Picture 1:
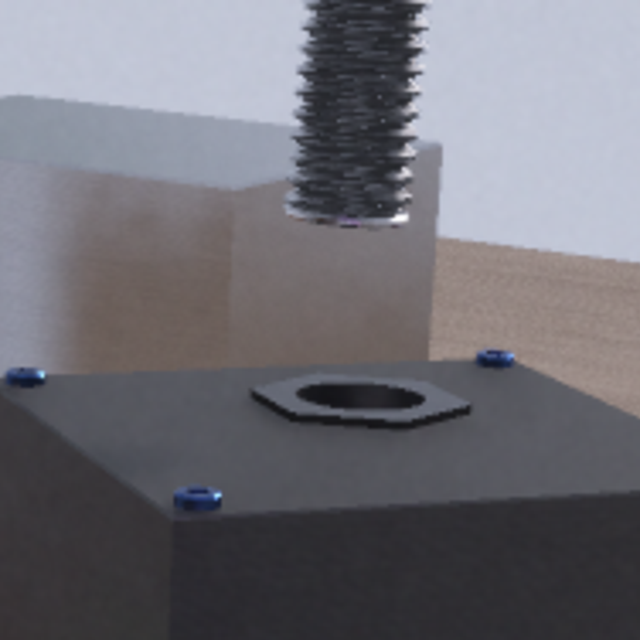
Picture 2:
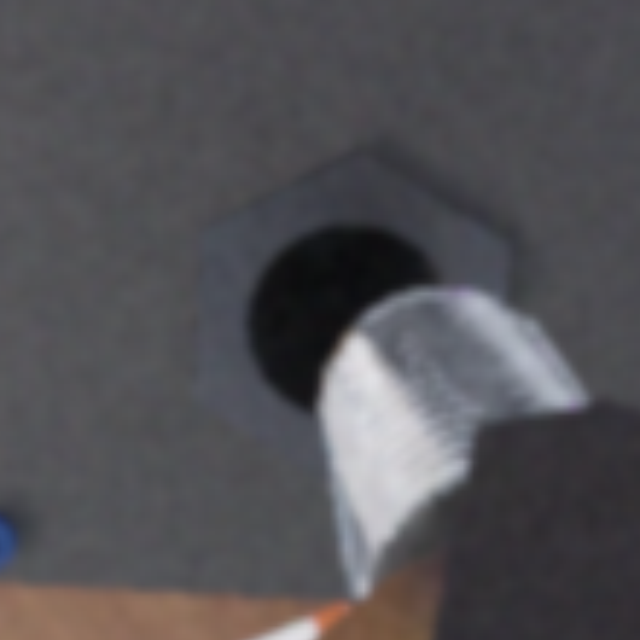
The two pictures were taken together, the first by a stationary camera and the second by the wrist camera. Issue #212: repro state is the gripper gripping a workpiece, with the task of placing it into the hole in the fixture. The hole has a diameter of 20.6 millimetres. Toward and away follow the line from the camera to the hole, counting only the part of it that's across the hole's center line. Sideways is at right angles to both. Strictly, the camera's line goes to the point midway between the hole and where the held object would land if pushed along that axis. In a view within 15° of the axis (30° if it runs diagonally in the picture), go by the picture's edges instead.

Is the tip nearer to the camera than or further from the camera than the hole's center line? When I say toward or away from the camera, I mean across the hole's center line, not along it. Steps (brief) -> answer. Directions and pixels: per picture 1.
Picture 1: tip at (345, 218), hole at (360, 396)
Picture 2: tip at (440, 397), hole at (348, 323)
Let g be the gap along the axis, d the offset away from picture 1's camera, and s the offset to the right in picture 1
s ≈ -3.9 mm
In picture 1 it looks 26.8 mm out along the axis: 0.98 g + 0.21 d = 26.8
In picture 2 it looks 5.1 mm across the axis (right is positive): -0.73 d - 0.68 s = 5.1
Solving: g = 28.1 mm, d = -3.4 mm
Final answer: Nearer
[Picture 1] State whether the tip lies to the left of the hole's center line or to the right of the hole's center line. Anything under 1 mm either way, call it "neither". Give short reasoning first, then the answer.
Tip at (345, 218), hole at (360, 396)
Gap along the axis ≈ 28.1 mm
Pushed straight in, it lands at (335, 399)
Its miss has a component of 24.8 px to the left
Scale that way ≈ 6.4 px/mm
Offset = 24.8 / 6.4 = 3.9 mm
Final answer: Left
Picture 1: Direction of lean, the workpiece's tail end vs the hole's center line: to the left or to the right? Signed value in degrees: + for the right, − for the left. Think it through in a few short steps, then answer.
Tip at (345, 218)
30 mm back along its center line: (365, 15)
If it were straight, that would be at (357, 15)
The difference has a component of 8.2 px to the right
At about 6.72 px/mm, that's 8.2 / 6.72 = 1.2 mm
Its tail end leans asin(1.2 / 30) = 2° that way, so its tip points to the left
Final answer: 2
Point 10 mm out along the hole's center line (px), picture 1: (364, 333)
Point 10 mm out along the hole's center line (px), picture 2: (359, 351)
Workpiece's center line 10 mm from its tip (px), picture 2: (454, 434)
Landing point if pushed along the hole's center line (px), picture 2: (399, 311)
